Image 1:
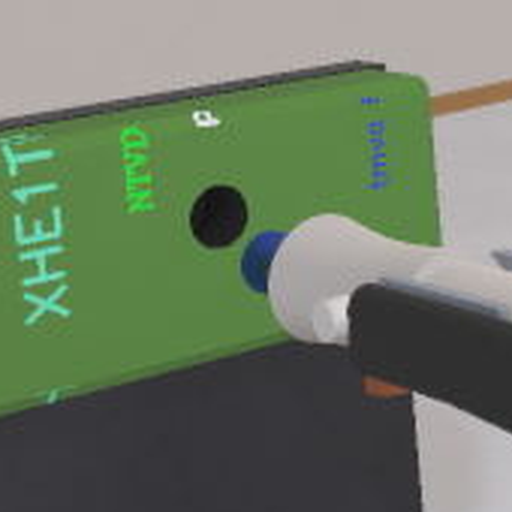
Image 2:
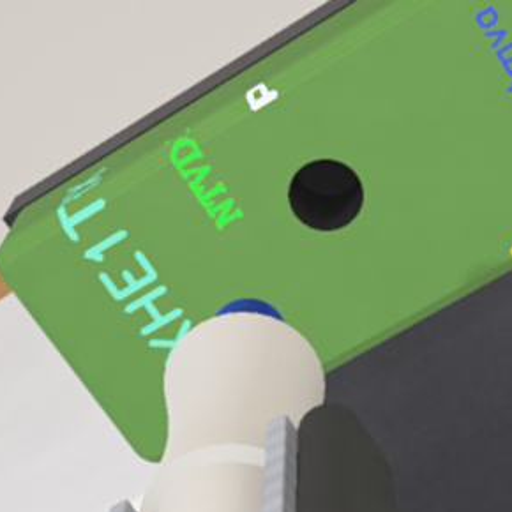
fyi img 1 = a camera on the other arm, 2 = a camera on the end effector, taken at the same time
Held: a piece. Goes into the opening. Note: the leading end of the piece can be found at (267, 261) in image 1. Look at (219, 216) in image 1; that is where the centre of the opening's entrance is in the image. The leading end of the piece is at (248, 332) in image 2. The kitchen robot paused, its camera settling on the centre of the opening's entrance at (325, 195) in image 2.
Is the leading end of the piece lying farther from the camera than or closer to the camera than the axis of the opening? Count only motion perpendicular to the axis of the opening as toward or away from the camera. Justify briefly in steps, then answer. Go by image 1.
Image 1: tip at (267, 261), opening at (219, 216)
Image 2: tip at (248, 332), opening at (325, 195)
Let g be the gap along the axis, d the offset away from image 1's camera, and s the offset downward in image 1
s ≈ 3.8 mm
In image 1 it looks 7.2 mm out along the axis: 0.47 g + 0.88 d - 0.01 s = 7.2
In image 2 it looks -6.6 mm across the axis (right is positive): 0.98 d + 0.2 s = -6.6
Solving: g = 29.5 mm, d = -7.5 mm
Answer: Closer

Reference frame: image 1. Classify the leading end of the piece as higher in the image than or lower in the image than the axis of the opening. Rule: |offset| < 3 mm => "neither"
Lower

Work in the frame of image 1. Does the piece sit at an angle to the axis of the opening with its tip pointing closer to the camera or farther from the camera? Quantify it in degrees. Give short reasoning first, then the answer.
If it were straight, the piece would be seen about 30° from end-on
It's seen about 32° from end-on
Its back end leans 32 - 30 = 2° farther from the camera, so its tip points closer to the camera
Answer: 2 degrees closer
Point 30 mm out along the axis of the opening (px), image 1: (329, 247)
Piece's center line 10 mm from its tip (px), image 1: (310, 274)
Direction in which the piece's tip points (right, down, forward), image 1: [-0.65, -0.04, 0.76]
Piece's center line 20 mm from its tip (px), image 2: (241, 419)
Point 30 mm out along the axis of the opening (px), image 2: (317, 293)
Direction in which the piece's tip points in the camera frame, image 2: [-0.02, -0.45, 0.89]
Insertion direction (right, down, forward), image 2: [0.02, -0.45, 0.89]
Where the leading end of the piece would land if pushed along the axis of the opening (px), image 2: (266, 232)
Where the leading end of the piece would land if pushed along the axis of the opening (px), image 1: (163, 230)

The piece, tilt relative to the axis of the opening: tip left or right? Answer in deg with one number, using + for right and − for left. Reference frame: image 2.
-2

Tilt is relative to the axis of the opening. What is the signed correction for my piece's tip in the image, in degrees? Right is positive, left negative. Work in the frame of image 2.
2°

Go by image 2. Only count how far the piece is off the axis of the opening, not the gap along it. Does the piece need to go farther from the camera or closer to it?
Closer to the camera, by 5.5 mm.
